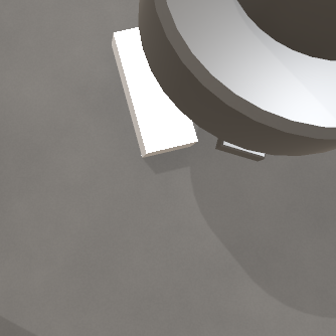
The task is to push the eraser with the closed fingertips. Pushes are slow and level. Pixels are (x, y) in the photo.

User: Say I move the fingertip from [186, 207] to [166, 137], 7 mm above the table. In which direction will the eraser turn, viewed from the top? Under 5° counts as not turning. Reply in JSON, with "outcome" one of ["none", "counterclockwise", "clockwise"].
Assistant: {"outcome": "none"}
